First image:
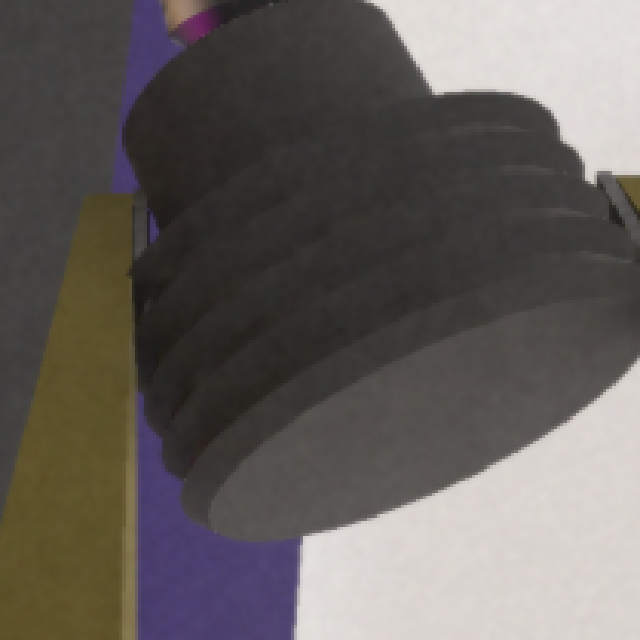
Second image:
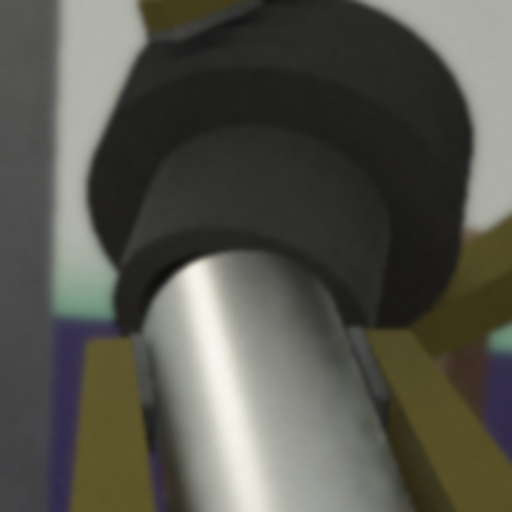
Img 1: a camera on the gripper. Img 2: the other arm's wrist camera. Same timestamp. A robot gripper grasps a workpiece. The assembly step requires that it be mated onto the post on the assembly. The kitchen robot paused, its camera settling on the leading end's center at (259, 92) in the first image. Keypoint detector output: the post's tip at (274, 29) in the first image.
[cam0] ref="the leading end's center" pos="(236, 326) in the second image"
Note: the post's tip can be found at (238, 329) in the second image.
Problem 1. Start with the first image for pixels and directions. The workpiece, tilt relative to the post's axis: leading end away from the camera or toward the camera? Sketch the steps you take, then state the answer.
If it were straight, the workpiece would be seen about 81° from end-on
It's seen about 61° from end-on
Its tail end leans 81 - 61 = 20° toward the camera, so its leading end points away from the camera
Answer: Away
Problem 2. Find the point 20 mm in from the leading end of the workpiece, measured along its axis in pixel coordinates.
(333, 237)
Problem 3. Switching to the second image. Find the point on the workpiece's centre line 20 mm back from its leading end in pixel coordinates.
(264, 227)
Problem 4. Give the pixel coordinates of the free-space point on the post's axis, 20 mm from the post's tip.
(219, 257)
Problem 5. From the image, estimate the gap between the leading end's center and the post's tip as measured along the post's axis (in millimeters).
6.7
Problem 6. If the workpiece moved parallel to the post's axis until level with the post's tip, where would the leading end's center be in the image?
(243, 353)
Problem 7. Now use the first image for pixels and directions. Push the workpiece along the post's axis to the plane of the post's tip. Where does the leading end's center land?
(245, 36)
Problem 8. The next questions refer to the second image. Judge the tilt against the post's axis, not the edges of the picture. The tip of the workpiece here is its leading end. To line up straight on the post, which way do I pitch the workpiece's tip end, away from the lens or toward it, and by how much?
Toward the lens, 11°
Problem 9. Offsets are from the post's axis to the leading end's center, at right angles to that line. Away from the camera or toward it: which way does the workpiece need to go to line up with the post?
toward
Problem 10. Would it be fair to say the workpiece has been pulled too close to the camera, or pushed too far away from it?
pushed
